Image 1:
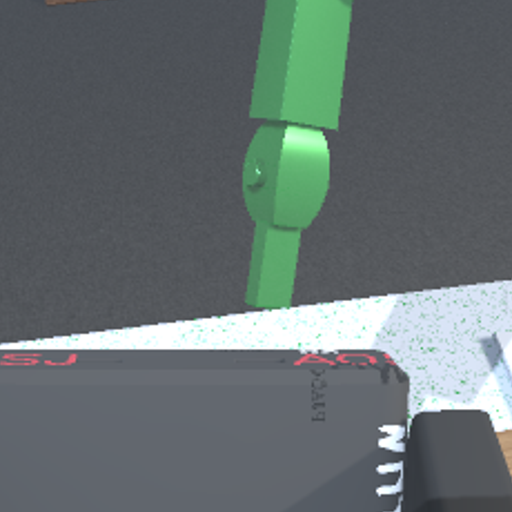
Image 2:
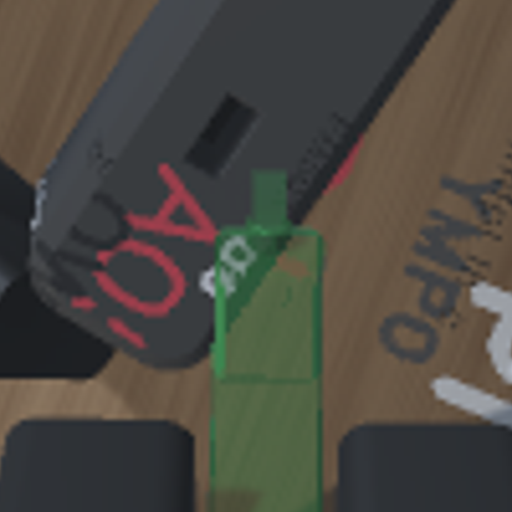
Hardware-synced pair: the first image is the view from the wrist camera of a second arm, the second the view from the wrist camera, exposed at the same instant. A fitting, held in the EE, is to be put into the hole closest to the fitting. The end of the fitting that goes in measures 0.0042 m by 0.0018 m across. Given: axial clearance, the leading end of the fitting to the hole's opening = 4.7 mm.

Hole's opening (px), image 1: [259, 360]
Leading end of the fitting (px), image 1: [267, 306]
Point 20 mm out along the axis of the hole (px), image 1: [261, 148]
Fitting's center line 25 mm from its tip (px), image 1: [303, 51]
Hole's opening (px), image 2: [223, 137]
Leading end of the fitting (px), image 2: [269, 204]
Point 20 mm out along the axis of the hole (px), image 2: [237, 235]
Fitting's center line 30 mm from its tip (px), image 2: [266, 460]
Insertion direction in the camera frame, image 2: [-0.03, -0.28, 0.96]
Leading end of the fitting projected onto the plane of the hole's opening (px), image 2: [265, 183]
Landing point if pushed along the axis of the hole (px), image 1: [266, 353]

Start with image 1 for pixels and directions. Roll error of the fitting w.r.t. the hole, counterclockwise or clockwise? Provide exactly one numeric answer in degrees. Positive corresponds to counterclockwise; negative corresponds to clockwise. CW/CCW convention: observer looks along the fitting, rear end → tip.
33.3

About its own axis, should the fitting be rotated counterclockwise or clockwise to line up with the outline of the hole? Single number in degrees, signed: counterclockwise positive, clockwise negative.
-33.3

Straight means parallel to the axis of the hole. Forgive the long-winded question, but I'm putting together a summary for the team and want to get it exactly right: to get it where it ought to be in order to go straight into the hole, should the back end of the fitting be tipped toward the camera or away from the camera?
Toward

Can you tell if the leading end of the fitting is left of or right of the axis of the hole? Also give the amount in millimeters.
Right, 0.7 mm

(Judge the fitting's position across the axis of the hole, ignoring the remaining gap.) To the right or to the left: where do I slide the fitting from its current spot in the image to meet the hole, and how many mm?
To the left, 0.7 mm

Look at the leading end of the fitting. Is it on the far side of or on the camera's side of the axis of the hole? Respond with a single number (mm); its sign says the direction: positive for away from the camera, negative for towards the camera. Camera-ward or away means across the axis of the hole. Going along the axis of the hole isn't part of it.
3.5

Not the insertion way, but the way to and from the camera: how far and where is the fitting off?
3.5 mm too far from the camera

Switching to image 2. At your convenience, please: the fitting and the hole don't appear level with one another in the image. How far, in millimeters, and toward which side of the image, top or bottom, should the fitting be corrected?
Toward the top, 2.7 mm

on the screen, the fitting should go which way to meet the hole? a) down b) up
b

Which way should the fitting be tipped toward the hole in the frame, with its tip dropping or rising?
dropping

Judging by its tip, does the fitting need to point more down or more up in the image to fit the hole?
down
